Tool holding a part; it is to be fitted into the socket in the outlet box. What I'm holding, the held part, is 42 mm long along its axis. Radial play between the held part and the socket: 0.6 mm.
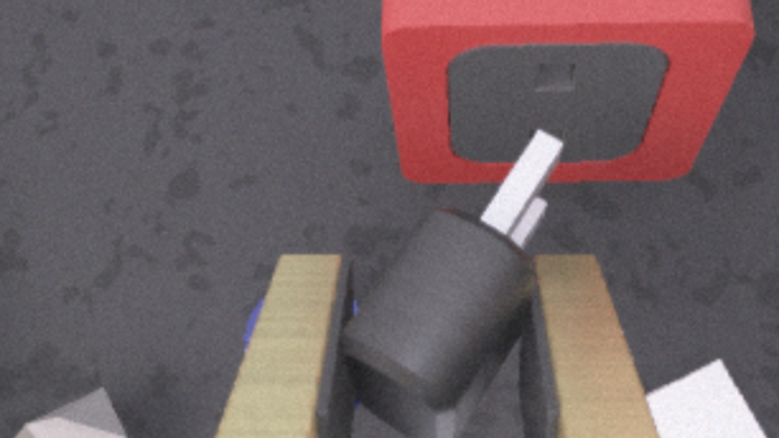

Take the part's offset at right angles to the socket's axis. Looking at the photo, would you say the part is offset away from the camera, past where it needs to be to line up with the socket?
No
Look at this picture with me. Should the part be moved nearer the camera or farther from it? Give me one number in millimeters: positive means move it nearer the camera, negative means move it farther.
-3.2 mm
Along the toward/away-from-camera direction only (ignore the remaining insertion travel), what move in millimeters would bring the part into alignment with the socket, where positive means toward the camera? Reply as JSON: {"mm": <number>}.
{"mm": -3.2}
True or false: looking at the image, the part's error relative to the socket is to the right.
False
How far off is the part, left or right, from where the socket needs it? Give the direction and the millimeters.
1.8 mm left
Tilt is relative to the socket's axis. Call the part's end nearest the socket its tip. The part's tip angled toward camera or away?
away
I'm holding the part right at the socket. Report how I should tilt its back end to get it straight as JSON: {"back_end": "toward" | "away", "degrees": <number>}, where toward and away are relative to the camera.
{"back_end": "away", "degrees": 4.6}
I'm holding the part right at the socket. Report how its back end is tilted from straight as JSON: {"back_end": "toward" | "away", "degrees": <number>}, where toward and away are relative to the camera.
{"back_end": "toward", "degrees": 4.6}
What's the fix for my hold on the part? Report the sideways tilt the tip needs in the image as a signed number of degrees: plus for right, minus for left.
-31.9°
